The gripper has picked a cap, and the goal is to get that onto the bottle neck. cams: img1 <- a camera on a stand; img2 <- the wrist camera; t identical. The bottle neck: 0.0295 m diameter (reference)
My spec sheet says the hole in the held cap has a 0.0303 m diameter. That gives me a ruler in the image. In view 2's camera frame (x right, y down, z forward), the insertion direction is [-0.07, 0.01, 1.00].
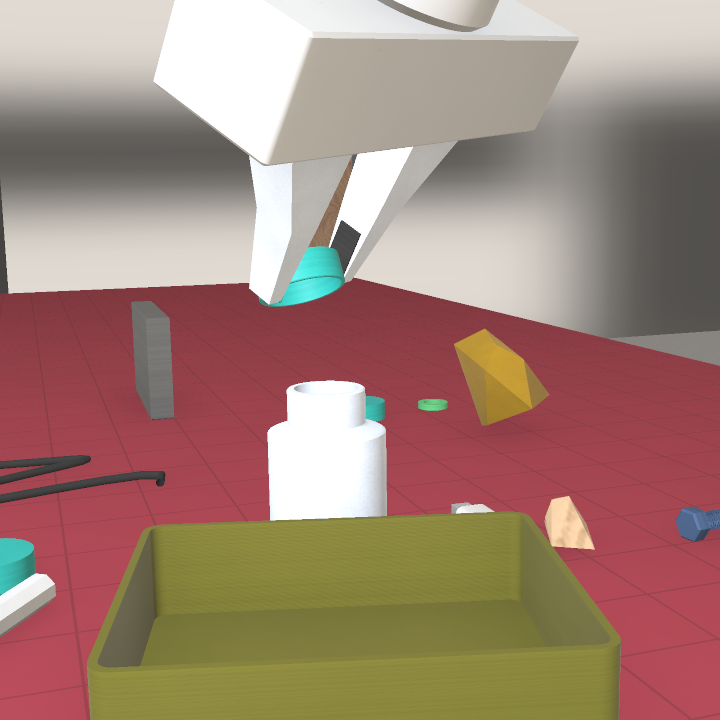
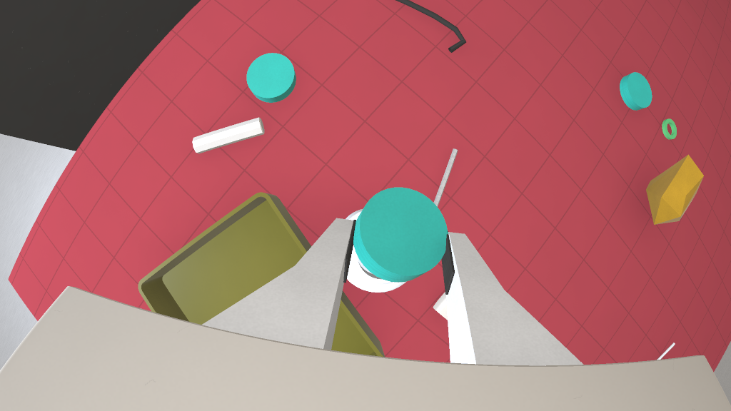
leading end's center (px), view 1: (302, 291)
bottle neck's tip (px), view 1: (325, 387)
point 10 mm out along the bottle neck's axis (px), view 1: (325, 361)
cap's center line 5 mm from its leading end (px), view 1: (299, 279)
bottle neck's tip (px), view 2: (382, 254)
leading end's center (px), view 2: (395, 239)
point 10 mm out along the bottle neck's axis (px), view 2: (385, 257)
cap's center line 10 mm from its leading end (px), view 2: (404, 231)
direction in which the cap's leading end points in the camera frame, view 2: [-0.24, 0.39, 0.89]
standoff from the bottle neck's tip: 36 mm
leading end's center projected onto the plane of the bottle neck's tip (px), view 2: (384, 233)
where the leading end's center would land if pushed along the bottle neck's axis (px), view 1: (305, 385)

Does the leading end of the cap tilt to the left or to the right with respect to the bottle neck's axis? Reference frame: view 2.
left

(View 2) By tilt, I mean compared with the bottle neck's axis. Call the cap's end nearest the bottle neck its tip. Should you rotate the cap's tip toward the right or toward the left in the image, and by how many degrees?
Toward the right, 10°

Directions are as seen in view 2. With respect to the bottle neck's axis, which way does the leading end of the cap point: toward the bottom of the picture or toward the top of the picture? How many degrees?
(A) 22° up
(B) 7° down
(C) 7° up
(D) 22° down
D

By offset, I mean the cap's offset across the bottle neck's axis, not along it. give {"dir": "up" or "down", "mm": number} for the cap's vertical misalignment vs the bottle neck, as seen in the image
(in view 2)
{"dir": "up", "mm": 10}

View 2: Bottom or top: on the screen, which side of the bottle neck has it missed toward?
top
